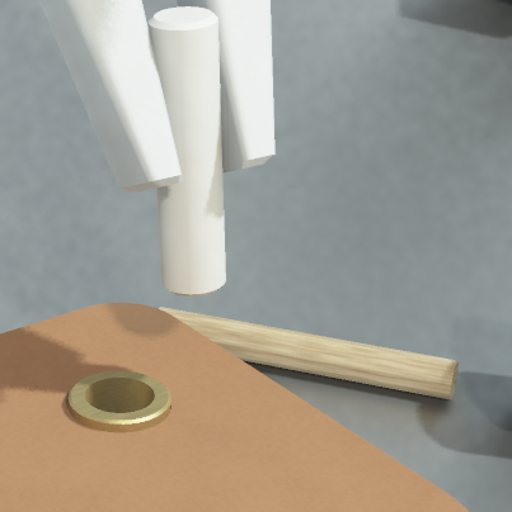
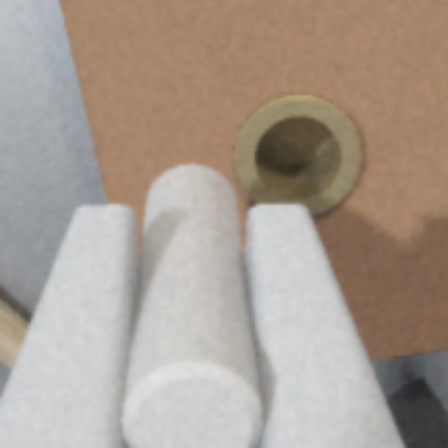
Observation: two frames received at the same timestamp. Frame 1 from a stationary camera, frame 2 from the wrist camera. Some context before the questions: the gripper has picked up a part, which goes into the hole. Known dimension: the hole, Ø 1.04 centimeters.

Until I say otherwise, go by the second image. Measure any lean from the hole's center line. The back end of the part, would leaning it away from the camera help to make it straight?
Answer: No
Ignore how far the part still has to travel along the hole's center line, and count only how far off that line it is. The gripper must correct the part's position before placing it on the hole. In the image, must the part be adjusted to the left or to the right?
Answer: To the right
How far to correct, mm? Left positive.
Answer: -12 mm
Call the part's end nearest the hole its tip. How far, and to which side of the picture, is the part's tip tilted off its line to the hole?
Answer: 3° to the left
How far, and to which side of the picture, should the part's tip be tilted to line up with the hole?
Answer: 3° to the right
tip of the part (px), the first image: (193,285)
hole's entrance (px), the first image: (119,394)
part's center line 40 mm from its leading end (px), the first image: (183,18)
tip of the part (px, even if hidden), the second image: (191,204)
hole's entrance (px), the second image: (298,158)
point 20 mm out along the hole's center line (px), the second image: (309,214)
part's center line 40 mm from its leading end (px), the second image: (192,423)
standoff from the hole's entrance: 16 mm
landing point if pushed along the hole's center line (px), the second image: (197,162)
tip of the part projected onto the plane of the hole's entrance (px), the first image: (190,377)
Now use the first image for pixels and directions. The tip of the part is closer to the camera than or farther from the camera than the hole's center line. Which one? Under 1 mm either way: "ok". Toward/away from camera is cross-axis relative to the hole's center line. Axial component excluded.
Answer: farther
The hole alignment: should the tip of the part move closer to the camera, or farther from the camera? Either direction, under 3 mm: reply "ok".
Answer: closer
